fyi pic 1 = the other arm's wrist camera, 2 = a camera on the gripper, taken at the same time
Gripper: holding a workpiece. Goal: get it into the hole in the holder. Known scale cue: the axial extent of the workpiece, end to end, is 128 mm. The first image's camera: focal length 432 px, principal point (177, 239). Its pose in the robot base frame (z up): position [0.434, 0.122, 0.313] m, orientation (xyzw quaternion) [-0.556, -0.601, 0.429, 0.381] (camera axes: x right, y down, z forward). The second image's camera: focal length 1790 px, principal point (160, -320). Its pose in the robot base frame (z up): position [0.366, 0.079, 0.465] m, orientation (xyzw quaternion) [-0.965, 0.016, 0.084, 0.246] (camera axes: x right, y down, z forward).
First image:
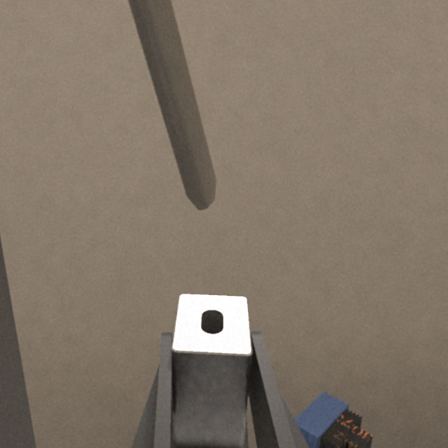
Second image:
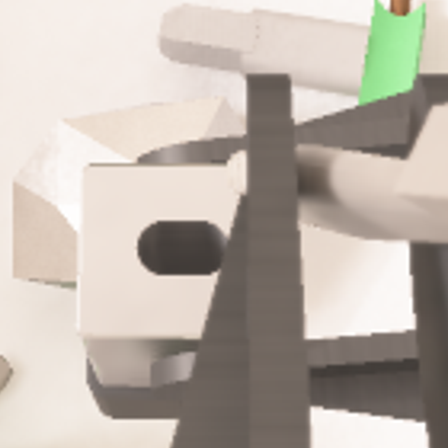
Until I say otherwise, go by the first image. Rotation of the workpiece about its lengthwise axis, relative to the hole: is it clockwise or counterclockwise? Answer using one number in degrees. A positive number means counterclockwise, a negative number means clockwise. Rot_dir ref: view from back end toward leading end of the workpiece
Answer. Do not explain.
-27
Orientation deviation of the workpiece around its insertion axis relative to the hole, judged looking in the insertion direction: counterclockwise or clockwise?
clockwise
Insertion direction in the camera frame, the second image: [0.04, 0.50, 0.87]
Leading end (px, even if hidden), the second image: (264, 184)
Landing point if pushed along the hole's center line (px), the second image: (259, 267)
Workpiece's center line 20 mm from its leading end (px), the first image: (180, 111)
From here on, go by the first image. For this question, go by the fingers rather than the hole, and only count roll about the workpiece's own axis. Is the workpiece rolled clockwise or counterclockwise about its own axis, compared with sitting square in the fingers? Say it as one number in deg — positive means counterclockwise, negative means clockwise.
-28
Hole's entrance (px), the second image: (182, 248)
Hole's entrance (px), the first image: (212, 321)
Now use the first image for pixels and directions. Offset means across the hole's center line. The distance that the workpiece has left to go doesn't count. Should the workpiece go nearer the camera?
No
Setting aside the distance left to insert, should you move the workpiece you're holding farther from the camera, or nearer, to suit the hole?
Farther
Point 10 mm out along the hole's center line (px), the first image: (213, 290)
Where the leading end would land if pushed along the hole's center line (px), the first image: (203, 343)
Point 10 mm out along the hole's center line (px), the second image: (180, 228)
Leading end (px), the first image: (206, 203)
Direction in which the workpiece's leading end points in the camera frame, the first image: [0.27, 0.82, 0.51]
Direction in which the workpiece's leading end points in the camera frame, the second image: [-0.05, 0.26, 0.96]
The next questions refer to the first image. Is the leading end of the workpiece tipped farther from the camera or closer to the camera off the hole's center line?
Farther
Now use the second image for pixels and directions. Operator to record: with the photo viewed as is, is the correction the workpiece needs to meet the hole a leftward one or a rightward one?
Leftward
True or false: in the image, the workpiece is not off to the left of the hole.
True
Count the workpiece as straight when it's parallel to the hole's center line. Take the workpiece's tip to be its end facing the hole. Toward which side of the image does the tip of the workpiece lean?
Left
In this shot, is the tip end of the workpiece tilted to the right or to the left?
It's tilted to the left.
